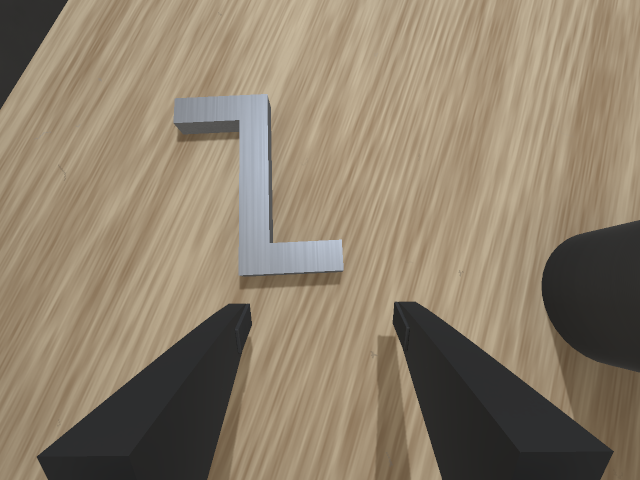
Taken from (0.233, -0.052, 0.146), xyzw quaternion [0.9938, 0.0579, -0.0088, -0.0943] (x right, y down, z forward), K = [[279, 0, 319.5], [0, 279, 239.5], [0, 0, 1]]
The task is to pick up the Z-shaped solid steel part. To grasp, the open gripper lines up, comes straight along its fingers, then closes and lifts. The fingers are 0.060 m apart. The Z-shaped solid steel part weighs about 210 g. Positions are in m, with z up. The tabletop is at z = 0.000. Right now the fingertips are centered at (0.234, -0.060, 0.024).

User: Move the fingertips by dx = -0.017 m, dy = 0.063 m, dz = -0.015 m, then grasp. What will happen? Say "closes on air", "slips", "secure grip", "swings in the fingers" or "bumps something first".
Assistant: bumps something first

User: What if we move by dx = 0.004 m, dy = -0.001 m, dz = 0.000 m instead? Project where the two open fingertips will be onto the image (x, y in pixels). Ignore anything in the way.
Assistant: (259, 316) and (401, 314)

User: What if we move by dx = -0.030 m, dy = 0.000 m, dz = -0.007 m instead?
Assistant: (189, 305) and (323, 303)

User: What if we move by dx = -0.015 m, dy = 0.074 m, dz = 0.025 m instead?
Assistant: (226, 117) and (382, 115)
